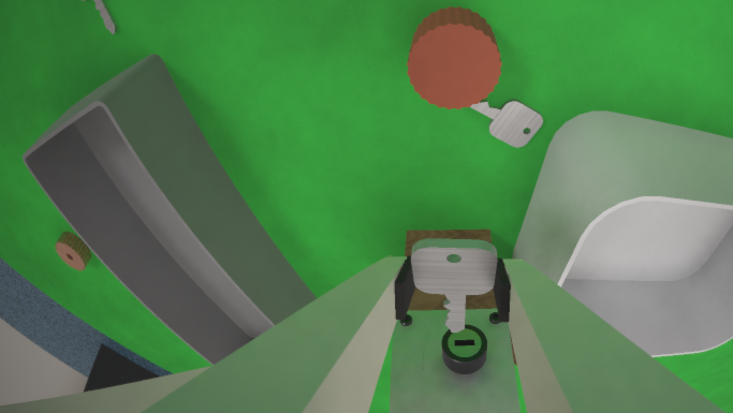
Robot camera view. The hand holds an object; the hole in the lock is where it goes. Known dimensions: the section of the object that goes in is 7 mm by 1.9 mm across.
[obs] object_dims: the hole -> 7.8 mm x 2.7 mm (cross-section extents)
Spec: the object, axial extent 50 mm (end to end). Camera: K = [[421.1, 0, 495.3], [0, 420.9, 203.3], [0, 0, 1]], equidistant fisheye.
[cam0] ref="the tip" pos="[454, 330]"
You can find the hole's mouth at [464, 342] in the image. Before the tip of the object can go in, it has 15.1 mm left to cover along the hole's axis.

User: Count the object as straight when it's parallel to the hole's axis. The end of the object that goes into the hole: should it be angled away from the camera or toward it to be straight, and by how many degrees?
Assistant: Toward the camera, 5°

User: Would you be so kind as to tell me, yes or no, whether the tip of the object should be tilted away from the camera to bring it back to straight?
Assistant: No

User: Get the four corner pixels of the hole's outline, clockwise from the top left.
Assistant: [454, 340], [474, 339], [474, 345], [454, 346]

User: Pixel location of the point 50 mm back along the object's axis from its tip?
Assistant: [454, 244]

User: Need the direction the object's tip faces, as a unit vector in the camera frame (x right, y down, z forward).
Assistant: [-0.08, 0.69, 0.72]

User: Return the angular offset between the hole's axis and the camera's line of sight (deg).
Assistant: 30 deg

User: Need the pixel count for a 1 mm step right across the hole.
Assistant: 2.6

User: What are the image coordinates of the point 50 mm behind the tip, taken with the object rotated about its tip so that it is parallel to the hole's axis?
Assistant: [453, 231]

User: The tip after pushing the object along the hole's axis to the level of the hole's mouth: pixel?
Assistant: [455, 350]

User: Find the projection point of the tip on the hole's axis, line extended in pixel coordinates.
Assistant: [464, 322]
